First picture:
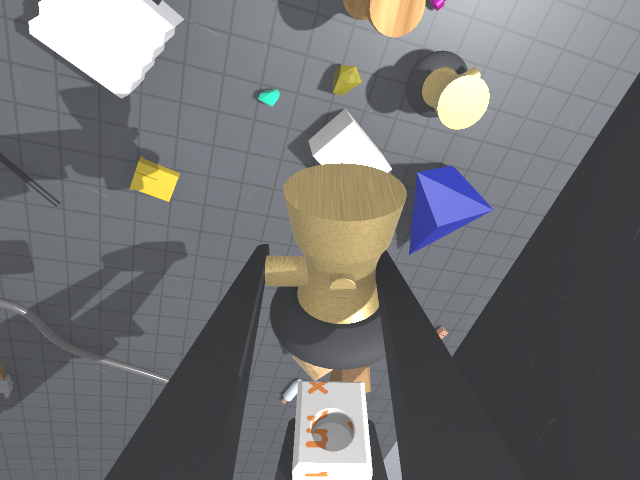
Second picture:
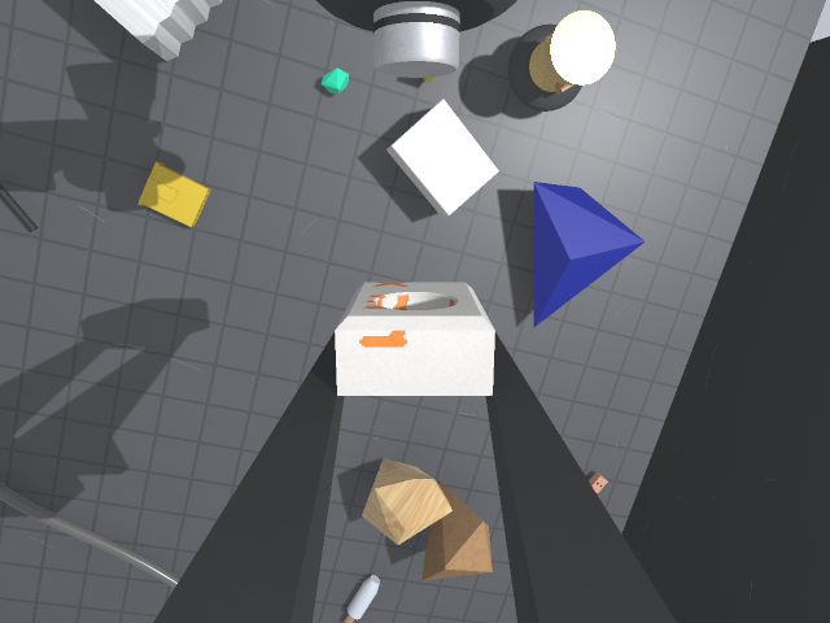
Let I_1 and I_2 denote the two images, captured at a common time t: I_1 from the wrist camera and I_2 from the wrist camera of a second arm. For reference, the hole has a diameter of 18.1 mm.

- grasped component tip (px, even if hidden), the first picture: (336, 345)
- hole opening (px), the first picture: (332, 428)
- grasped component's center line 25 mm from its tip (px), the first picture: (339, 293)
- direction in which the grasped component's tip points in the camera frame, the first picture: [-0.01, 0.82, 0.57]
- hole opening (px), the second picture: (415, 300)
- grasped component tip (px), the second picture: (416, 70)
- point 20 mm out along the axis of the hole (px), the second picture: (415, 209)
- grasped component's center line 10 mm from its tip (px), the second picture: (416, 17)
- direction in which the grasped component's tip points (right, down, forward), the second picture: [0.00, 0.97, 0.24]
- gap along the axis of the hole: 48.5 mm
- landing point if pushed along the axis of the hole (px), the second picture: (416, 297)
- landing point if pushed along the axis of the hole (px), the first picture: (332, 422)
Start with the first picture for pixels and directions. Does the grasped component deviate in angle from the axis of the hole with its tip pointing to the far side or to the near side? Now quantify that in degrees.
0°
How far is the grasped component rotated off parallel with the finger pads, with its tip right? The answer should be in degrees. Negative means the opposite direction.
0
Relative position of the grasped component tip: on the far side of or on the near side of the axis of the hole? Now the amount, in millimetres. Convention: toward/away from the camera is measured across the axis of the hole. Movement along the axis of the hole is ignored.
far side, 2.8 mm
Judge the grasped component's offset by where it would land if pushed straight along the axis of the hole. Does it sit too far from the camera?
Yes.
